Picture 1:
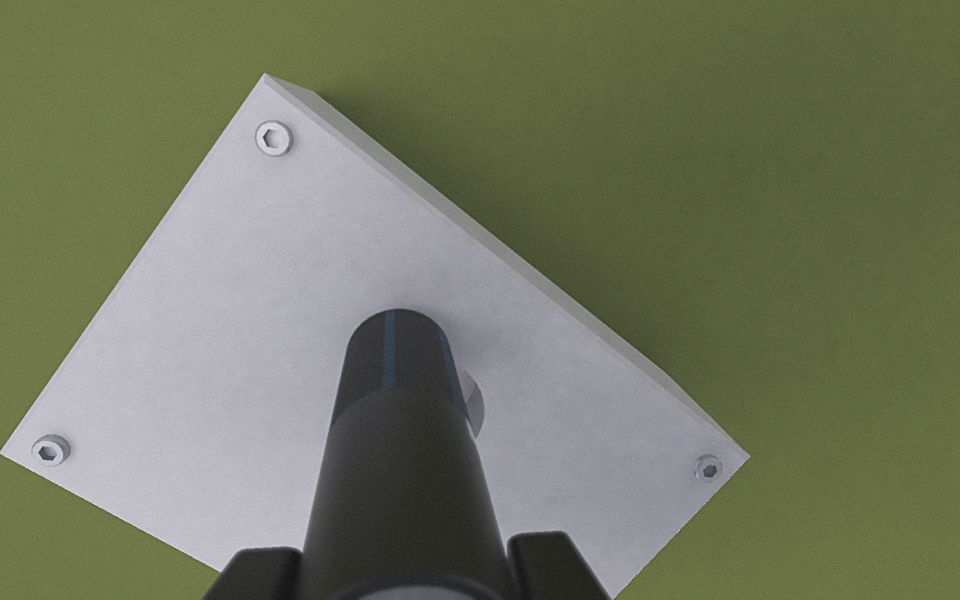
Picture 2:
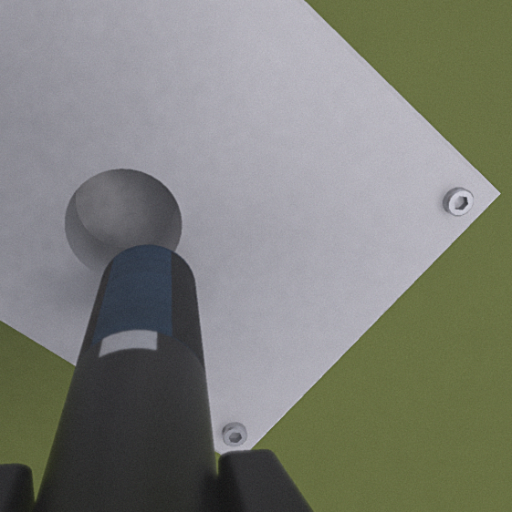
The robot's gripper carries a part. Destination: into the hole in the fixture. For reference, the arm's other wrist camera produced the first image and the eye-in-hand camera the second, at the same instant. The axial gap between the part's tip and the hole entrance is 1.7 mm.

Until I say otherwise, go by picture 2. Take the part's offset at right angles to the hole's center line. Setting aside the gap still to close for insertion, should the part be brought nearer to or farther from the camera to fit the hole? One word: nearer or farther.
nearer
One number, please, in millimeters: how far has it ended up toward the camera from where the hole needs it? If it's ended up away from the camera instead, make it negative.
-9 mm
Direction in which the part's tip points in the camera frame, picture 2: [-0.05, -0.33, 0.94]
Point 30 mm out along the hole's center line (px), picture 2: [114, 324]
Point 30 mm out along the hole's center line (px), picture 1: [426, 555]
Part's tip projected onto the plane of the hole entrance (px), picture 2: [148, 283]
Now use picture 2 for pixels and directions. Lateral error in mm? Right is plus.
4 mm
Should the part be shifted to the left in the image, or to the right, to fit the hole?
It should be shifted to the left.
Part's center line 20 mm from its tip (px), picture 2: [142, 360]
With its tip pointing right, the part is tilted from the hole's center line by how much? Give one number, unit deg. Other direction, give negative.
+3
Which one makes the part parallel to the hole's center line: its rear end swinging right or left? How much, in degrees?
3° right
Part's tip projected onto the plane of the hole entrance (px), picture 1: [399, 353]
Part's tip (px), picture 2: [148, 287]
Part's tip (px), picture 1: [399, 357]
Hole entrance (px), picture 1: [425, 413]
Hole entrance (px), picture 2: [124, 226]
